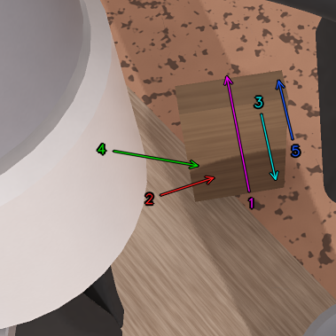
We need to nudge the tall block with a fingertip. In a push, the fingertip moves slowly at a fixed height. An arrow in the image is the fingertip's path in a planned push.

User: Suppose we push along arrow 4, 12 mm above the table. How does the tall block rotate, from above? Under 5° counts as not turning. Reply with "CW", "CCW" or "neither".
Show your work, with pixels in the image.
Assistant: The push goes from (113, 151) to (197, 165).
In the image, it goes mostly right.
The center of mass is at (234, 141). Projected to the push's height, it's at (236, 172).
The push's line passes through the center of mass.
Pushing right, through the center of mass, slides it with almost no turn.
Answer: neither
